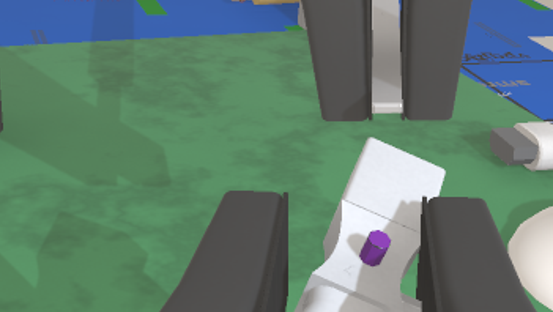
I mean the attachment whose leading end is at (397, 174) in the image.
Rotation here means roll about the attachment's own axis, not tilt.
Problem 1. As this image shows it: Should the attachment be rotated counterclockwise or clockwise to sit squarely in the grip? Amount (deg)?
18° counterclockwise
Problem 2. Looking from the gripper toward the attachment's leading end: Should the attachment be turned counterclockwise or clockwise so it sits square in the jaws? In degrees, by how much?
18° counterclockwise
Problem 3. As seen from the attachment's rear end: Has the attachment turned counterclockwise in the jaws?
no
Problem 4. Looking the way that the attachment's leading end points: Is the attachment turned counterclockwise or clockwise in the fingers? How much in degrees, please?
18° clockwise
